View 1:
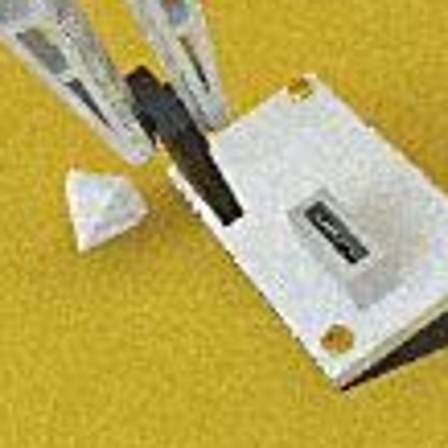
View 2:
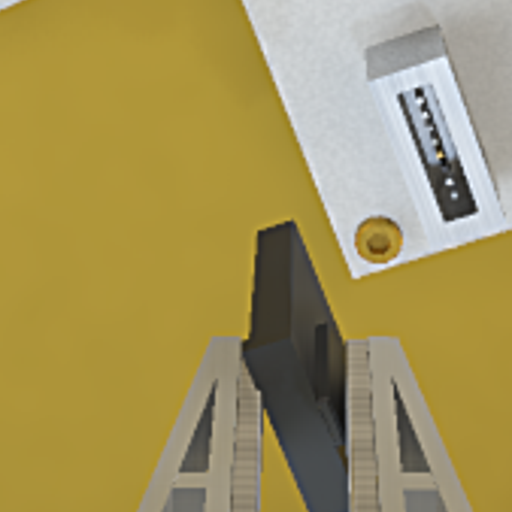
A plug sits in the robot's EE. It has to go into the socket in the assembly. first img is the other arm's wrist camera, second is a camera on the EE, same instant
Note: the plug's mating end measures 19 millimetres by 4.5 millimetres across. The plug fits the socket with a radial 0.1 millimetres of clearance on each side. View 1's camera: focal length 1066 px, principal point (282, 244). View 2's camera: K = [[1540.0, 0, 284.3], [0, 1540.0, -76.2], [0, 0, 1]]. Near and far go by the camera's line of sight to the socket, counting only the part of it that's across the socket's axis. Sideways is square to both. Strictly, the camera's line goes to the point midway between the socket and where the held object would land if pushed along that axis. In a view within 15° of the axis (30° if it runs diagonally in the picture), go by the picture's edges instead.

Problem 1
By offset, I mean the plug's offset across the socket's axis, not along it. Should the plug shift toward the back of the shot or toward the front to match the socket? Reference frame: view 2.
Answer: Toward the front
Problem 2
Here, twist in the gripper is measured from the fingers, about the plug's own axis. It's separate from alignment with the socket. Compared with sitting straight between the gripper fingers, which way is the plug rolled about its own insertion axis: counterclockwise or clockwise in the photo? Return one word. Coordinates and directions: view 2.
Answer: counterclockwise
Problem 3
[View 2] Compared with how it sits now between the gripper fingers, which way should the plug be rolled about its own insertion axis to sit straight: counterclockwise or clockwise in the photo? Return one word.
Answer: clockwise
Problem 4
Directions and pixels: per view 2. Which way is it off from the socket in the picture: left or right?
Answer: Left
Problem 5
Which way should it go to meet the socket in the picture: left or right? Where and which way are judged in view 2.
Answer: Right
